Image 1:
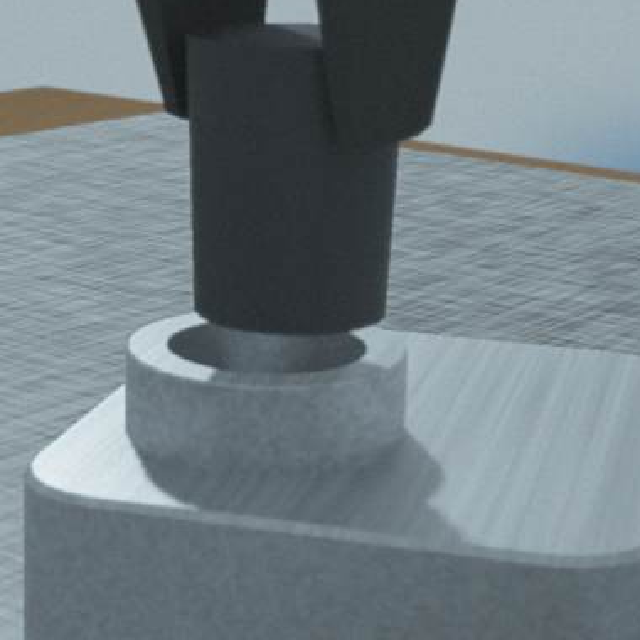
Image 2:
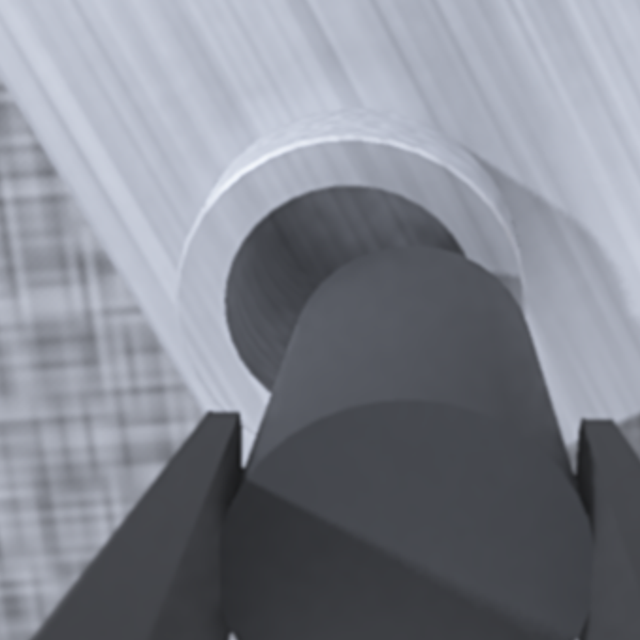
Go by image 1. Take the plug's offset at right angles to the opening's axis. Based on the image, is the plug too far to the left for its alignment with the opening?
No
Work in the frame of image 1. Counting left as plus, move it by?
3 mm
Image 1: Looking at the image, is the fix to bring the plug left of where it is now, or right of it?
The fix is to bring it left.
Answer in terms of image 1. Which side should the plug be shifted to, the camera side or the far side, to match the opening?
The far side, 6 mm.
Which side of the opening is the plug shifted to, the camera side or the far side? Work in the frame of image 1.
The camera side, 6 mm.
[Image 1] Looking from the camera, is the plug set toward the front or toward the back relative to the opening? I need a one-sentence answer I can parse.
It is set toward the front.
